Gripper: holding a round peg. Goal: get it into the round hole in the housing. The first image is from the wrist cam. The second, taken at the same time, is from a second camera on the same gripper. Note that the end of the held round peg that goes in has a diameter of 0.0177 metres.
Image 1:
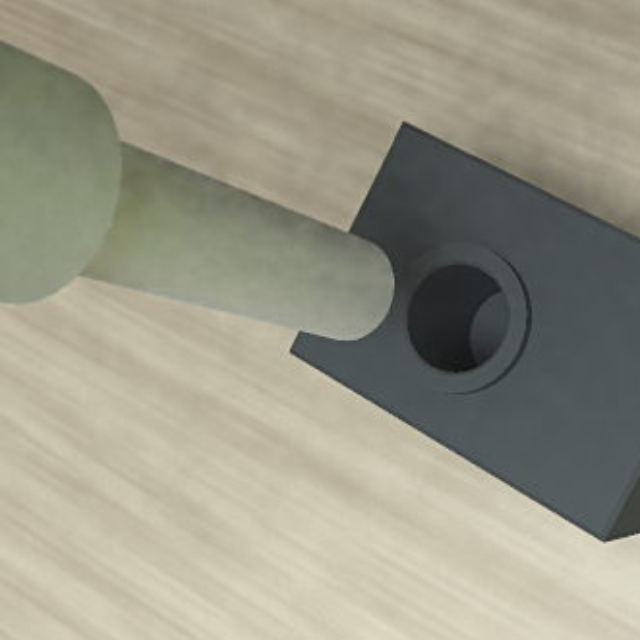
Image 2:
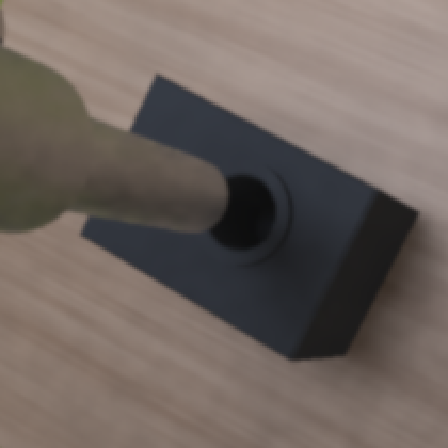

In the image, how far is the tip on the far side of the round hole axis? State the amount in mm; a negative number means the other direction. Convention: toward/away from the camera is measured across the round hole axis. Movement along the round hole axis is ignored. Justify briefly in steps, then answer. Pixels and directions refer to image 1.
Image 1: tip at (349, 289), round hole at (455, 317)
Image 2: tip at (192, 195), round hole at (239, 212)
Let g be the gap along the axis, d the offset away from image 1's camera, and s the offset downward in image 1
s ≈ 0.6 mm
In image 1 it looks 18.6 mm out along the axis: 0.4 g + 0.91 d = 18.6
In image 2 it looks 11.7 mm out along the axis: 0.46 g - 0.89 d = 11.7
Solving: g = 35.1 mm, d = 5.0 mm
Answer: 5.0
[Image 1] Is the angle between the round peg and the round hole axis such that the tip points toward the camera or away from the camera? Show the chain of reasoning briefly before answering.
Tip at (349, 289)
50 mm back along its center line: (138, 221)
If it were straight, that would be at (164, 233)
The difference has a component of 29.4 px away from the camera
At about 6.37 px/mm, that's 29.4 / 6.37 = 4.6 mm
Its tail end leans asin(4.6 / 50) = 5° that way, so its tip points toward the camera
Answer: Toward
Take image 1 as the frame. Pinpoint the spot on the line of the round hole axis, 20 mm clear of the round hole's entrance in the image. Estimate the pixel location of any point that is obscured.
(412, 304)
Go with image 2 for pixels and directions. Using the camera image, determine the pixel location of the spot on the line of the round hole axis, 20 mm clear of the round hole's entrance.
(205, 202)
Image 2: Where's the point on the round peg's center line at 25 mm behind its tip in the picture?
(142, 182)
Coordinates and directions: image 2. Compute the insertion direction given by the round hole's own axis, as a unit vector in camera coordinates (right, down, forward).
[0.26, 0.03, 0.97]
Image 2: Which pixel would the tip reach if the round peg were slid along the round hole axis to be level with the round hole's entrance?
(255, 215)
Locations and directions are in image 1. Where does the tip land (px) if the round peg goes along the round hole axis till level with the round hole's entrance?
(432, 314)
